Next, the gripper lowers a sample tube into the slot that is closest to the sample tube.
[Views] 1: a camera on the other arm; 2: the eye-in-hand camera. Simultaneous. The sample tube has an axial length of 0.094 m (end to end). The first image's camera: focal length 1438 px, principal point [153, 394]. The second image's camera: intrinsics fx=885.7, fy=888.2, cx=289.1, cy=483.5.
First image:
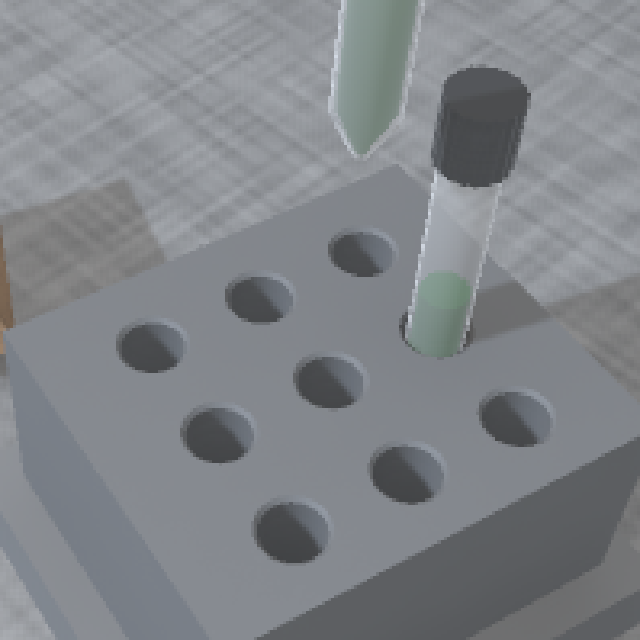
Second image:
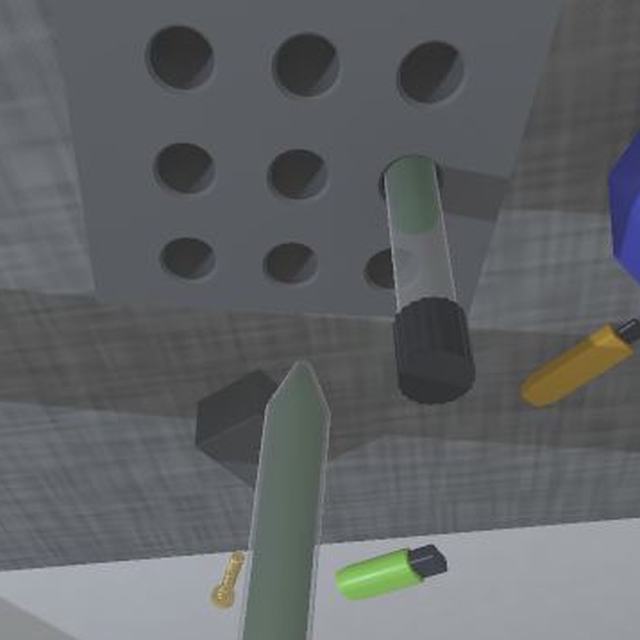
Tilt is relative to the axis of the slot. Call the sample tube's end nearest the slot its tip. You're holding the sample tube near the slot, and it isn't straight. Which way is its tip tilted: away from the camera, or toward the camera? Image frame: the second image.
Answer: toward
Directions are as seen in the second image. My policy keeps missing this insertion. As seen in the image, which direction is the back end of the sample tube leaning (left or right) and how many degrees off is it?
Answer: Left, 5 degrees
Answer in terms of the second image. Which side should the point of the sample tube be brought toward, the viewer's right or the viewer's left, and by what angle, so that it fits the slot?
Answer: The viewer's left, 5°
